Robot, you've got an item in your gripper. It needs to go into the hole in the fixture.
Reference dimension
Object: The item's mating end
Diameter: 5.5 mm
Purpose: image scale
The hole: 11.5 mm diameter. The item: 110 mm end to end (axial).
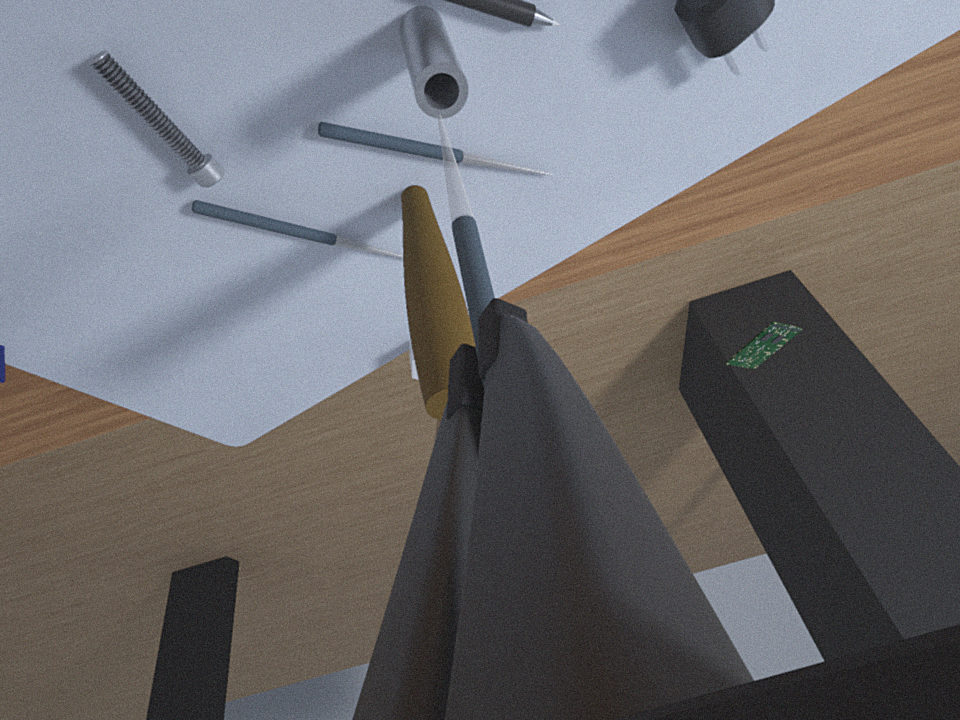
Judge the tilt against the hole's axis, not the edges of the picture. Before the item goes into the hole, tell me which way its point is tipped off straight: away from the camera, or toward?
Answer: Toward
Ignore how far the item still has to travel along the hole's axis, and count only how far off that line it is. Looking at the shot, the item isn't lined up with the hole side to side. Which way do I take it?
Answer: Right
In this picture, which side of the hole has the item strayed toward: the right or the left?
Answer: It has strayed toward the left.
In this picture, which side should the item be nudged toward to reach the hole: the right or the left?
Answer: It should be nudged toward the right.
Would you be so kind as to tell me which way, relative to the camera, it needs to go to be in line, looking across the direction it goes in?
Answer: Away from the camera
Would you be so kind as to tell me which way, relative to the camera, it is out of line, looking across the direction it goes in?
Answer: Toward the camera
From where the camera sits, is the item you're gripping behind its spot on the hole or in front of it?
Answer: In front
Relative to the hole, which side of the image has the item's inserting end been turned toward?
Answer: Right
